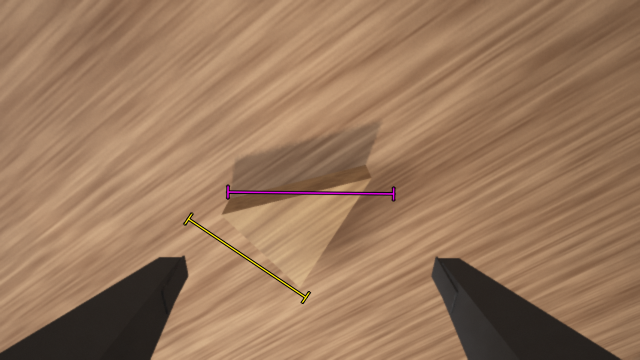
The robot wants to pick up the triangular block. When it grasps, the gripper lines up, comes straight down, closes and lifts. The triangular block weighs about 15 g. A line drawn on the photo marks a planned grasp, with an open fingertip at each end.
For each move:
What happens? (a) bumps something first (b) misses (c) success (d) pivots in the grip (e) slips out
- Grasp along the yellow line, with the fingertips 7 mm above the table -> b
